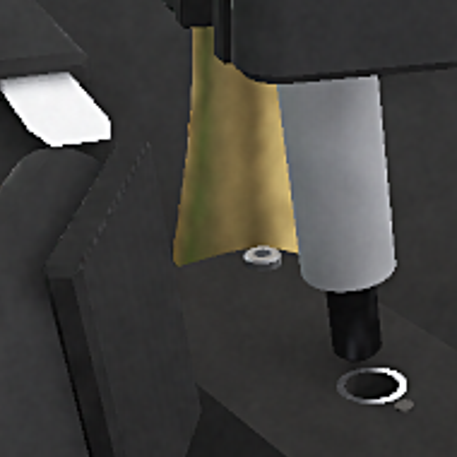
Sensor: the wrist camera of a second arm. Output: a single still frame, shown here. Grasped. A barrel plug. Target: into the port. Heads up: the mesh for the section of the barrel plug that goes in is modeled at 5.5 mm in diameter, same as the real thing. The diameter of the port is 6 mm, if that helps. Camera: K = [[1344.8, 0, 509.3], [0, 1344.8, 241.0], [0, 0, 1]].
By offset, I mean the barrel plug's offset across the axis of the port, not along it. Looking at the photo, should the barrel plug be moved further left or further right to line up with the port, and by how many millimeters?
Further right, 1.5 mm
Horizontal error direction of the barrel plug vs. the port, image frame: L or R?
L
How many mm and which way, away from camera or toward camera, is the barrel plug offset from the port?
6.0 mm away from the camera.
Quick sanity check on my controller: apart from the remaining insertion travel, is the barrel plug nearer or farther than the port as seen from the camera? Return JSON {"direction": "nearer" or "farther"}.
{"direction": "farther"}
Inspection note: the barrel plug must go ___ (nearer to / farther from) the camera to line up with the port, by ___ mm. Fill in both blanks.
Nearer to, 6.0 mm
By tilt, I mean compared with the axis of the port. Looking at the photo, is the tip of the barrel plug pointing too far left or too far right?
It's pointing too far right.
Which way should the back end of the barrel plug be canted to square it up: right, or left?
It should be canted right.
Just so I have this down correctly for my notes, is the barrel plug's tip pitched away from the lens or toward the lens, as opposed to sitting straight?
Away
